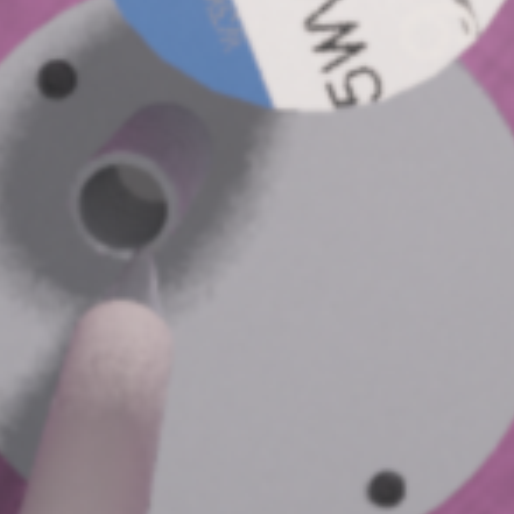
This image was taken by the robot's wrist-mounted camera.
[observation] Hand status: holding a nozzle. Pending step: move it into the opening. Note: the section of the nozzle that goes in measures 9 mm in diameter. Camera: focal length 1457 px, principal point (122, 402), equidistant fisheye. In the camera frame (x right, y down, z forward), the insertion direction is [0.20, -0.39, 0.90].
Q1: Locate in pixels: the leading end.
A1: (144, 250)

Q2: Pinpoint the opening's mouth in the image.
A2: (122, 207)

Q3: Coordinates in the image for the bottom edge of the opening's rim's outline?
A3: (122, 250)

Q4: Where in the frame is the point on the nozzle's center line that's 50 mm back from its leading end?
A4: (92, 477)

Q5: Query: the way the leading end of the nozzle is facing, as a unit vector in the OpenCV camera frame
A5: [0.11, -0.50, 0.86]

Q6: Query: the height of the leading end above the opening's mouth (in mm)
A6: 10.1 mm

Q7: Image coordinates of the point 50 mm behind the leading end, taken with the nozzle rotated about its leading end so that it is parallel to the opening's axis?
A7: (41, 417)

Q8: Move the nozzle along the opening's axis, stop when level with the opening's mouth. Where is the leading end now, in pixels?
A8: (159, 227)

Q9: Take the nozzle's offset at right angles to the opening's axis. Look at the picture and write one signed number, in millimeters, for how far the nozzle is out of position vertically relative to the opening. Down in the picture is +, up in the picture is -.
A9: +2.3 mm

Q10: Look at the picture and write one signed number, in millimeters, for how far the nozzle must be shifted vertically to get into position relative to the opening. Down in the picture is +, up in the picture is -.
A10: -2.3 mm

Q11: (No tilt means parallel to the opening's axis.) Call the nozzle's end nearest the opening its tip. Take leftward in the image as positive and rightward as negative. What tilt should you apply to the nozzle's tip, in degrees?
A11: -5°

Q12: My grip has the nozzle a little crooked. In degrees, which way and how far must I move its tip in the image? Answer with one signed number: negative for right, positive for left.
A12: -5°

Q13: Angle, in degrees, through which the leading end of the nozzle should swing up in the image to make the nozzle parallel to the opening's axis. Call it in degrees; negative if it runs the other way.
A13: -7

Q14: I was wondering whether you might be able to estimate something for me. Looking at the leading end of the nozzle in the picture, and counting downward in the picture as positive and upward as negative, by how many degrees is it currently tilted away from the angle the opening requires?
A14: -7°
